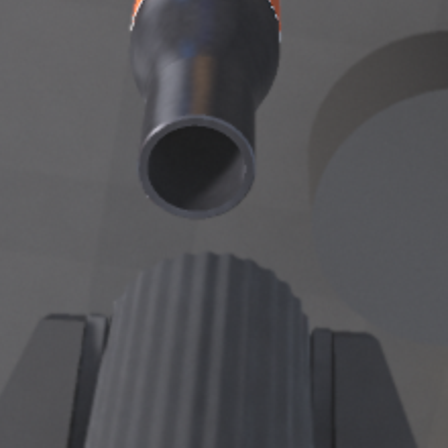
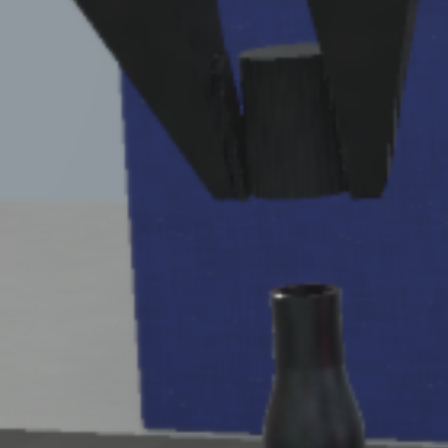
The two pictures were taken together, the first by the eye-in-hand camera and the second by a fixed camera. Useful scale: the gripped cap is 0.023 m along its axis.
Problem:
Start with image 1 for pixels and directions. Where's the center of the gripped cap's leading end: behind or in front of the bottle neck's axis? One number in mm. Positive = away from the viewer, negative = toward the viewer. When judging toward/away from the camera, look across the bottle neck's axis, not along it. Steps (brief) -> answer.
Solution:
Image 1: leading end at x=209, y=337, bottle neck at x=196, y=168
Image 2: leading end at x=303, y=190, bottle neck at x=305, y=290
Let g be the gap along the axis, d the offset away from image 1's camera, and s the offset to the right in image 1
s ≈ 2.1 mm
In image 1 it looks 13.9 mm out along the axis: 0.53 g + 0.85 d - 0.01 s = 13.9
In image 2 it looks 16.3 mm out along the axis: 0.98 g - 0.18 d - 0.05 s = 16.3
Solving: g = 17.7 mm, d = 5.3 mm
So: 5.3

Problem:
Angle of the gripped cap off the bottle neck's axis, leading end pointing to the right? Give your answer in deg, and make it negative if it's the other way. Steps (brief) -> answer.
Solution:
Leading end at x=209, y=337
10 mm back along its center line: x=202, y=421
If it were straight, that would be at x=205, y=420
The difference has a component of 3.3 px to the left
At about 12.73 px/mm, that's 3.3 / 12.73 = 0.3 mm
Its back end leans asin(0.3 / 10) = 2° that way, so its leading end points to the right
So: 2

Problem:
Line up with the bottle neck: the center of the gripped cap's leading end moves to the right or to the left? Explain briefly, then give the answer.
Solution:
Leading end at x=209, y=337, bottle neck at x=196, y=168
Gap along the axis ≈ 17.6 mm
Pushed straight on, it lands at x=215, y=219
Its miss has a component of 22.1 px to the right
Scale that way ≈ 10.39 px/mm
Offset = 22.1 / 10.39 = 2.1 mm
So: left
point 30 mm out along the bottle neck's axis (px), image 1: x=180, y=382
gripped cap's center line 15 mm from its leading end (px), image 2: x=295, y=100
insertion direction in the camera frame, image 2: [0.07, 0.99, 0.10]
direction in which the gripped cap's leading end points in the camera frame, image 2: [0.10, 0.99, 0.09]
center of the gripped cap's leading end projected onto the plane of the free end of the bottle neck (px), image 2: x=309, y=296

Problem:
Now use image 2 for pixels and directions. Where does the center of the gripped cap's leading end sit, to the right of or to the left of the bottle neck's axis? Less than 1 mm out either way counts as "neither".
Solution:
neither
